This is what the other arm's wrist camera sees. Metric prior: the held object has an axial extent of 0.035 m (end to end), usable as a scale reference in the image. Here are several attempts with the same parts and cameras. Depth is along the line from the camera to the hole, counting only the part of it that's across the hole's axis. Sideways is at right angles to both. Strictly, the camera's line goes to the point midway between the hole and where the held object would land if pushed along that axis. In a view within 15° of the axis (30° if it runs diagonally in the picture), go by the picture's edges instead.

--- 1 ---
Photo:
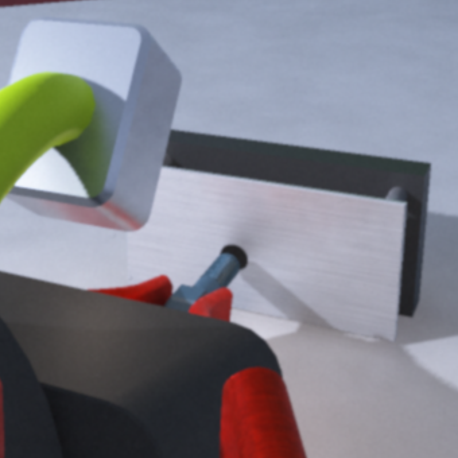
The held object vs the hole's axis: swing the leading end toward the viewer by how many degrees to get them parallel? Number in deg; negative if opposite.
0.0
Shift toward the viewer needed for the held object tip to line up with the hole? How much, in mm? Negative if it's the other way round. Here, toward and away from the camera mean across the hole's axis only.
0.0
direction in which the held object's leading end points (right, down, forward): [0.47, -0.31, 0.83]

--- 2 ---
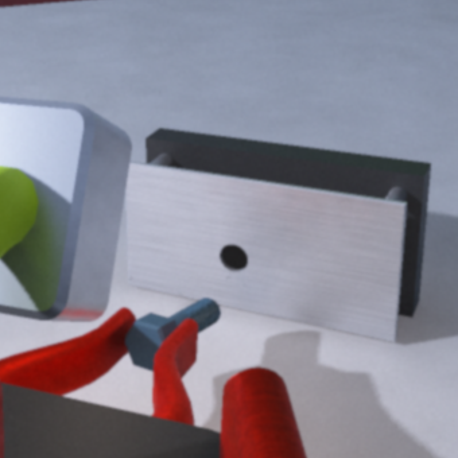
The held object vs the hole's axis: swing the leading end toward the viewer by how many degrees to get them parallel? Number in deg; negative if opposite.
5.3
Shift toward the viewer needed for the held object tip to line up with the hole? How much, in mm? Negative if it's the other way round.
3.8
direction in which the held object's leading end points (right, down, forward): [0.56, -0.12, 0.82]

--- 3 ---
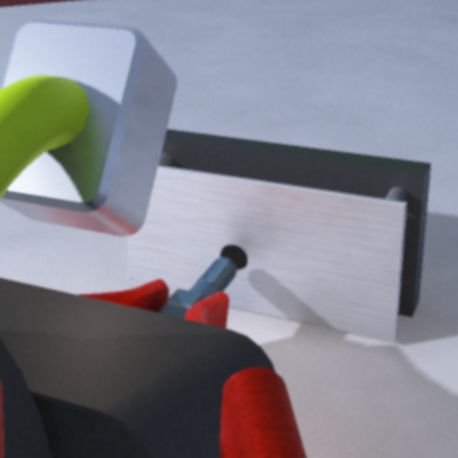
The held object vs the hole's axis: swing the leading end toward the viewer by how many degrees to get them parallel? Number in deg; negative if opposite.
0.1
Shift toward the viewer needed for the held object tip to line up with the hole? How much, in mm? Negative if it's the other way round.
0.0
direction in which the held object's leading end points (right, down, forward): [0.47, -0.31, 0.83]

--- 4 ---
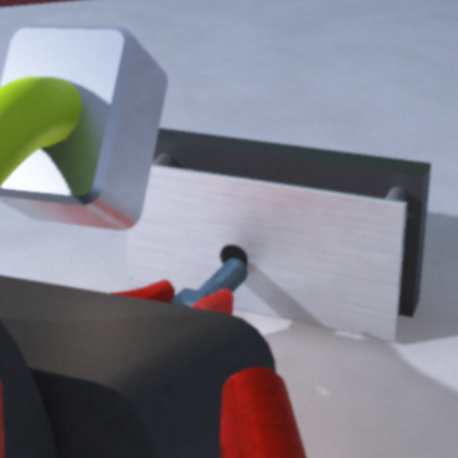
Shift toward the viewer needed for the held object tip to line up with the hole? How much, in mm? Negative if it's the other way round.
1.1
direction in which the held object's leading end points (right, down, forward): [0.53, -0.30, 0.80]

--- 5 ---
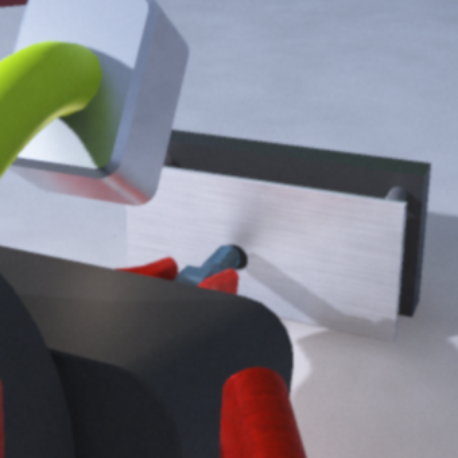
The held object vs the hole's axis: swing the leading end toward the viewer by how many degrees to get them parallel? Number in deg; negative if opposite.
7.2
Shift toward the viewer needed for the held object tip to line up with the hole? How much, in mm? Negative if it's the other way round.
-2.7
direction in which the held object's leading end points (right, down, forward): [0.42, -0.21, 0.88]

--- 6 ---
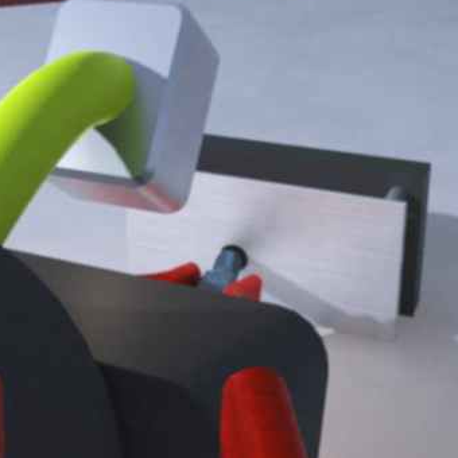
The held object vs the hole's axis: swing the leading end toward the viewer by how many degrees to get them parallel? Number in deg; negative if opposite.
15.3
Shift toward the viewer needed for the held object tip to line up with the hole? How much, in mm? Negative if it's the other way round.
-0.2
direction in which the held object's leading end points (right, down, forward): [0.24, -0.19, 0.95]

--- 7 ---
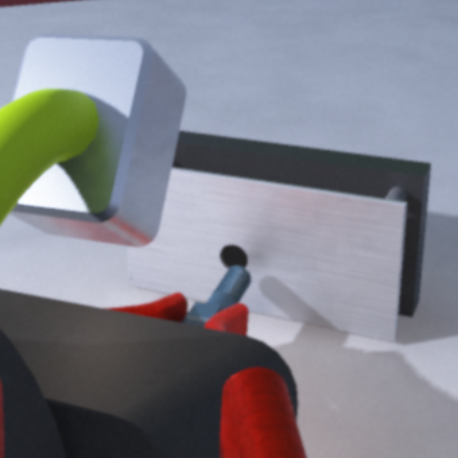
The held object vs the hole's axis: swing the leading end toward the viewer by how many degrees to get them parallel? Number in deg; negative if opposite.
-0.3
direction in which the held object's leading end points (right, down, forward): [0.43, -0.35, 0.83]

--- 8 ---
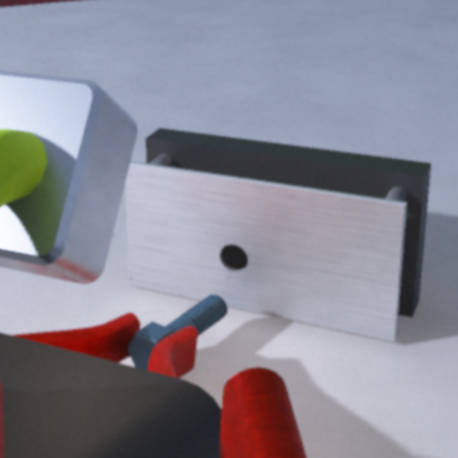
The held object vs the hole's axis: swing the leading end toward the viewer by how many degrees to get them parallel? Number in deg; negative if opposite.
-6.9
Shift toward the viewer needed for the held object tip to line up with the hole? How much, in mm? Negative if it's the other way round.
8.9
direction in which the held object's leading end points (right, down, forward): [0.65, -0.28, 0.71]
